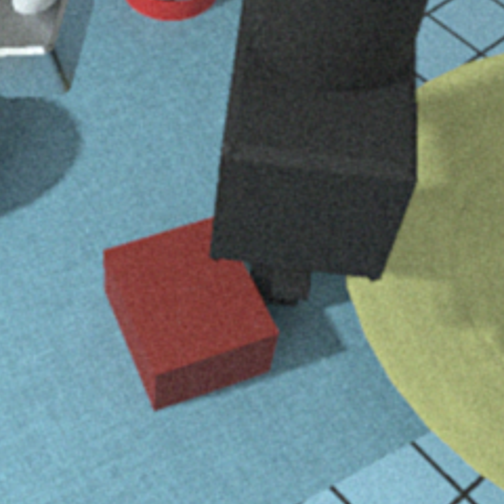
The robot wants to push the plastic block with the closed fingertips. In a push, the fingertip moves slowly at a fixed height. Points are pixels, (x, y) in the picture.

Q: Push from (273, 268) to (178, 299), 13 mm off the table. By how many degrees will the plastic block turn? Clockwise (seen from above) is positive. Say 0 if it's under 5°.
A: -26
